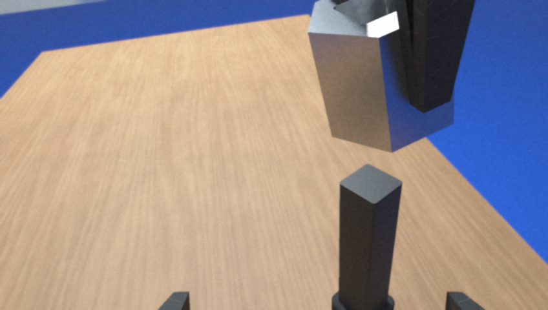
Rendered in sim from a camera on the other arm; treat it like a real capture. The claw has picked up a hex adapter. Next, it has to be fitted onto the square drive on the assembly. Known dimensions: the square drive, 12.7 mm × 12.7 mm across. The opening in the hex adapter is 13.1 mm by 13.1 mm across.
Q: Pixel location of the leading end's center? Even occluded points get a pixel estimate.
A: [388, 112]
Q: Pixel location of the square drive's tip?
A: [370, 182]
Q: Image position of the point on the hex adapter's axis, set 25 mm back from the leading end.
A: [377, 6]
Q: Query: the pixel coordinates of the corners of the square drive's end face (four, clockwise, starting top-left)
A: [338, 182], [367, 163], [404, 182], [374, 204]
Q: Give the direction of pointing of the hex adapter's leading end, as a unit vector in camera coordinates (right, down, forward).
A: [0.26, 0.74, 0.61]
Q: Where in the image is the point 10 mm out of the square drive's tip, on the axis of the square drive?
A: [372, 153]
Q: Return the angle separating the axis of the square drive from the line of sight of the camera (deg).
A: 50.7°
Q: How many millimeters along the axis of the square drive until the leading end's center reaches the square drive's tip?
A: 25.0 mm
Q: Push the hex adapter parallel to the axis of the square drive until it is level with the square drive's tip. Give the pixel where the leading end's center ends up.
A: [381, 193]
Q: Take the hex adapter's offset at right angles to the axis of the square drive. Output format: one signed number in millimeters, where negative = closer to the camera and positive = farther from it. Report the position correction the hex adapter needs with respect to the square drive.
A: 4.4
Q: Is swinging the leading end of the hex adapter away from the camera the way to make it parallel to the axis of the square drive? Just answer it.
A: no
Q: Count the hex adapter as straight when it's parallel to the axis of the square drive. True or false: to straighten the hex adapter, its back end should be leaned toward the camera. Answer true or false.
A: false
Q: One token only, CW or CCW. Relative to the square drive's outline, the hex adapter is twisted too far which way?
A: CW
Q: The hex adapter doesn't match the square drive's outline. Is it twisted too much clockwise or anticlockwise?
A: clockwise
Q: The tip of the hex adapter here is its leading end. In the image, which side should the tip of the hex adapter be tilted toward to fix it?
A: Left
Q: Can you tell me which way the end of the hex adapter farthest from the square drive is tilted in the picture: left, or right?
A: Left
